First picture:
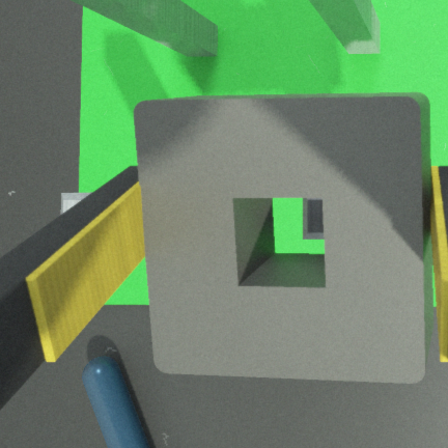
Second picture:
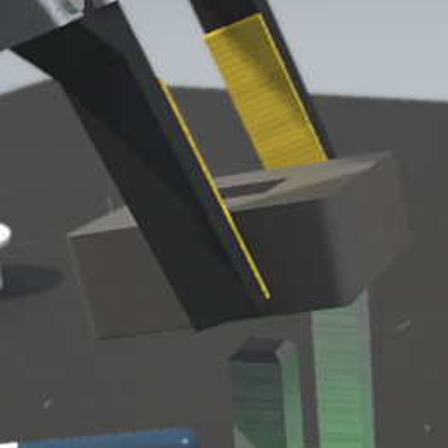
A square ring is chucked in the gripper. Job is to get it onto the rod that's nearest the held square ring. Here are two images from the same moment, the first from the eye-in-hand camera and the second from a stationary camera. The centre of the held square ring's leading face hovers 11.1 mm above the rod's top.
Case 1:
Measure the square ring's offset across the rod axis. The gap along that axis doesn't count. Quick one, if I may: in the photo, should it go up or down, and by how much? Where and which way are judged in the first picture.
Down, 0.7 mm
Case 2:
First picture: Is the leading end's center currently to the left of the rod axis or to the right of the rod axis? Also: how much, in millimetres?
Left, 0.5 mm
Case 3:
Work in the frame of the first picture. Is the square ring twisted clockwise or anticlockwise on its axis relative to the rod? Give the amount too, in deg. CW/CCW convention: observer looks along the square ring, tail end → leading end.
0°
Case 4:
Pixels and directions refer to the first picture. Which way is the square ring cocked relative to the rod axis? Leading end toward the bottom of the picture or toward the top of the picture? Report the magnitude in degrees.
Up, 11°
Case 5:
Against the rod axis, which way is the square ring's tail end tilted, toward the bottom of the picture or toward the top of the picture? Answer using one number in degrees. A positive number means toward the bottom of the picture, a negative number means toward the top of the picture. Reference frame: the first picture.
11
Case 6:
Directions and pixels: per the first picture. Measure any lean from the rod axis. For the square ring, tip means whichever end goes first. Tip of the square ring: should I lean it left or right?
Left.
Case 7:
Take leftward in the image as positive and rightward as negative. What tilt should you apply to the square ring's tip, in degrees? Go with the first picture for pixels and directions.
4°
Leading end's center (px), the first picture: (310, 215)
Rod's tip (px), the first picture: (324, 216)
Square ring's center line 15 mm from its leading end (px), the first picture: (286, 236)
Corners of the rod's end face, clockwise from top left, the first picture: (307, 199), (340, 199), (340, 232), (307, 232)
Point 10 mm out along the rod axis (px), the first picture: (314, 219)
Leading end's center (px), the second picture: (262, 289)
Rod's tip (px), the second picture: (262, 344)
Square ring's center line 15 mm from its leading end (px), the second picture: (243, 211)
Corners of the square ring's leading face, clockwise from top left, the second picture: (89, 341), (189, 275), (414, 243), (350, 306)
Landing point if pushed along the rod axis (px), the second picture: (266, 344)
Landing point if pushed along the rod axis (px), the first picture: (322, 212)
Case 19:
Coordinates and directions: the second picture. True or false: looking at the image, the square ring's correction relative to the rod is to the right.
False
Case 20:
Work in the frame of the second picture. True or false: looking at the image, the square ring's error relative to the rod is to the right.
True
